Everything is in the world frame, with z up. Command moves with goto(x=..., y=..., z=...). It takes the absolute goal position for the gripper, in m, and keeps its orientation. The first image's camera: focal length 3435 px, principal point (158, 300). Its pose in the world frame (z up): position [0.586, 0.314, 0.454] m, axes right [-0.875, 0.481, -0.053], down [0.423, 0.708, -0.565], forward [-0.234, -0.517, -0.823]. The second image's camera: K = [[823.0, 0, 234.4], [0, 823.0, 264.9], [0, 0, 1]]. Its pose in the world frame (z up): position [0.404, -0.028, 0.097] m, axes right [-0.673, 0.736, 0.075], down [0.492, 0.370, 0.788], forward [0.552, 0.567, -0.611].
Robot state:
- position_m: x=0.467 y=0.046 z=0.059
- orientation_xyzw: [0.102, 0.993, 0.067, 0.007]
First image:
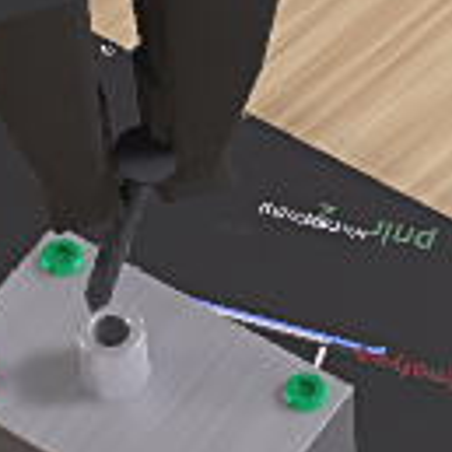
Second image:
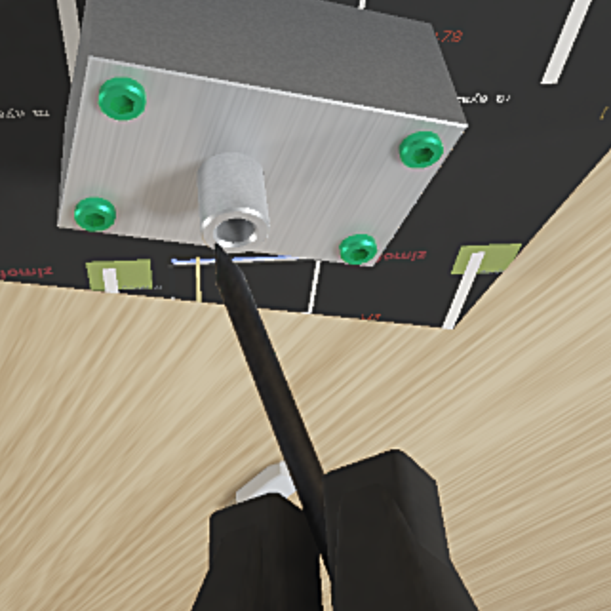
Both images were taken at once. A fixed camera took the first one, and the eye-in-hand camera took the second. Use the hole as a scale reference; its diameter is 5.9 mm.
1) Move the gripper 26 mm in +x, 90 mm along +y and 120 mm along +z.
goto(x=0.493, y=0.136, z=0.179)
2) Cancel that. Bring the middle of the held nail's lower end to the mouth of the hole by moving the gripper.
goto(x=0.465, y=0.049, z=0.057)
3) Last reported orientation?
[0.102, 0.993, 0.067, 0.007]
